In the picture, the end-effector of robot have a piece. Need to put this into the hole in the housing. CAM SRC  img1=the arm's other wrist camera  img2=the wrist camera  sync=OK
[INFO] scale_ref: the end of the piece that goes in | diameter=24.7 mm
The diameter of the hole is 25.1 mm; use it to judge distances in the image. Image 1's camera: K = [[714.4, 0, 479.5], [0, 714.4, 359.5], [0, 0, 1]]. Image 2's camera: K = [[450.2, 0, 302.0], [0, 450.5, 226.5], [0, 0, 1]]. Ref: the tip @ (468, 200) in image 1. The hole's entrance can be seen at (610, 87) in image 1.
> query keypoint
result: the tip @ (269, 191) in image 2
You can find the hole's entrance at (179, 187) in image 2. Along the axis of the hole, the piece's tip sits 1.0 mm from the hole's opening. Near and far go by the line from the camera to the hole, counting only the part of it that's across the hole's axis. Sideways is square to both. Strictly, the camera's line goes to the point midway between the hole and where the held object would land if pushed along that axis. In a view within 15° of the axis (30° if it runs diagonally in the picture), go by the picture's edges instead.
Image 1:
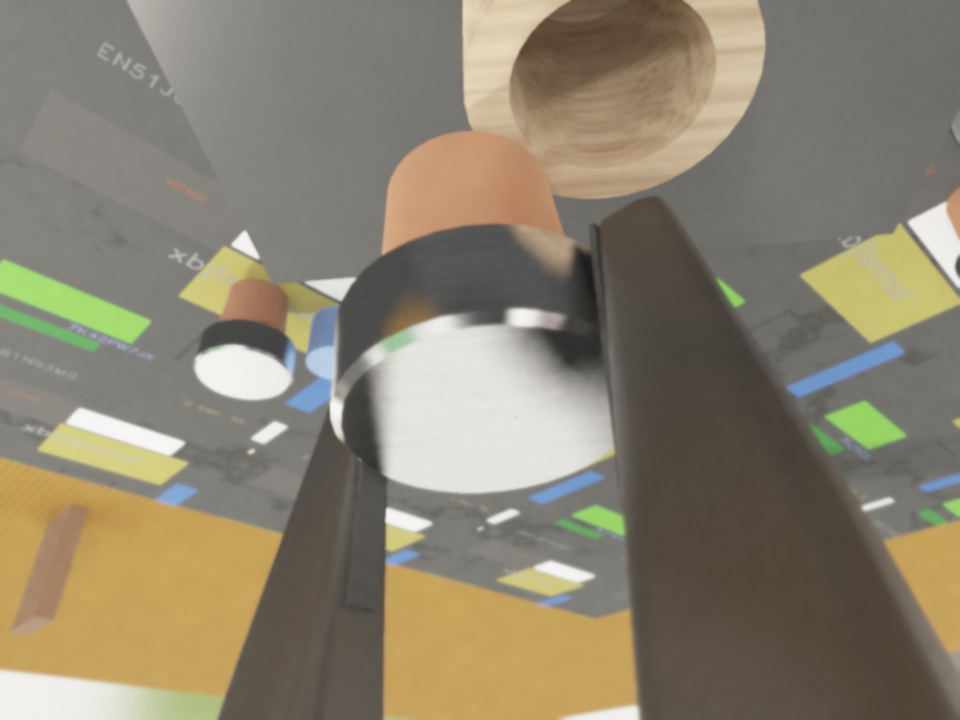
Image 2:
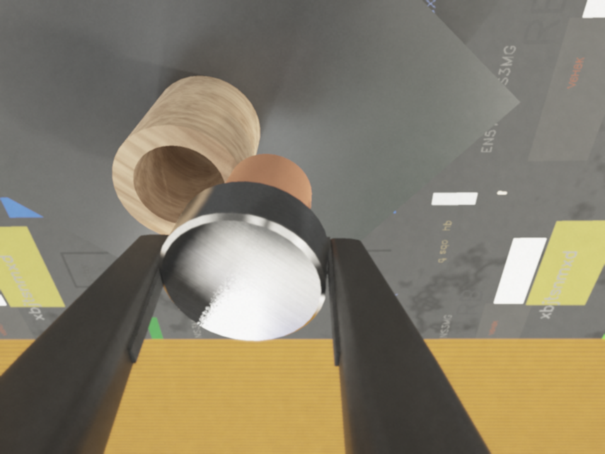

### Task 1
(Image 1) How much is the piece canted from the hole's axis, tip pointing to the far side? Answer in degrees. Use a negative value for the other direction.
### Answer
2
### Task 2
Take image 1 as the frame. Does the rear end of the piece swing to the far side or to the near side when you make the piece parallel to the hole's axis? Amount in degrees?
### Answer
2° to the far side
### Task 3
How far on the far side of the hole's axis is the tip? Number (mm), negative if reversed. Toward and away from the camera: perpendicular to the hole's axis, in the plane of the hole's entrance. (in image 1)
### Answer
14
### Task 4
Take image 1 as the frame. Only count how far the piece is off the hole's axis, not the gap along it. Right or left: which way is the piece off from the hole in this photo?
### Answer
It's off to the left.
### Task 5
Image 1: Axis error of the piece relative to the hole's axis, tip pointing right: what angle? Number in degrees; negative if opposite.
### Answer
-4
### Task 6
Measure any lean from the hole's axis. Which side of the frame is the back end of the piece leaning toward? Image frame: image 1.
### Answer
Right
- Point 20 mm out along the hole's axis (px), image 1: (634, 201)
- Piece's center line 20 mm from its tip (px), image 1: (479, 305)
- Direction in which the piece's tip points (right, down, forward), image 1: [-0.08, -0.79, 0.61]
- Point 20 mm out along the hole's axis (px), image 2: (159, 231)
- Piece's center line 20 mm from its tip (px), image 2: (256, 236)
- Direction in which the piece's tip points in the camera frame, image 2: [0.10, -0.58, 0.81]
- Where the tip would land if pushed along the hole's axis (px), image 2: (270, 189)
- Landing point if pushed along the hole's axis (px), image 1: (468, 195)
